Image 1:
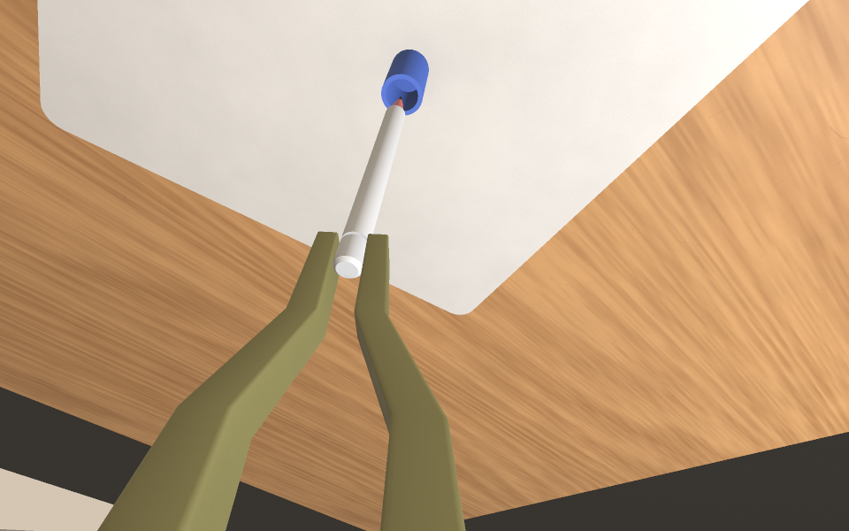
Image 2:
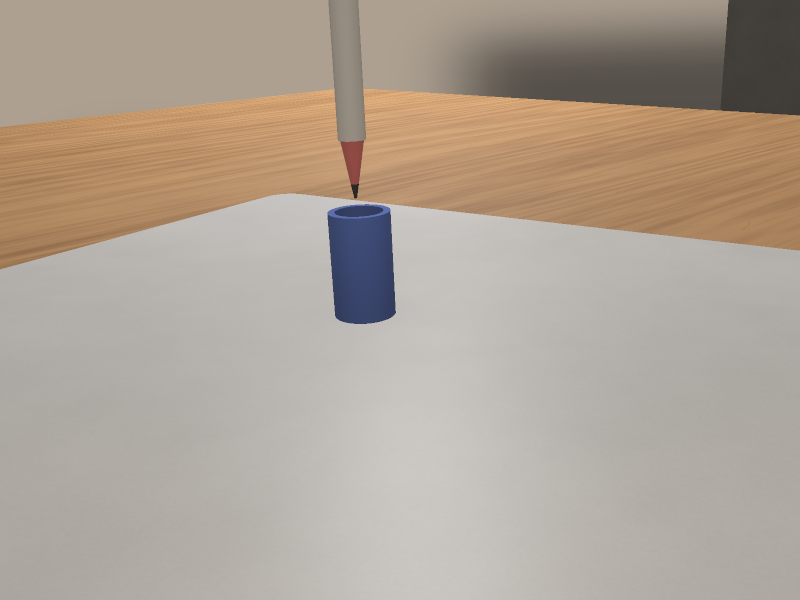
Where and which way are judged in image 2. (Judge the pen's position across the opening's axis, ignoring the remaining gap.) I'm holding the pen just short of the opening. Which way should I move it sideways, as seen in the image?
Right.
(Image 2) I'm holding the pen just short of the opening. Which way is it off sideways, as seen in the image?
Left.
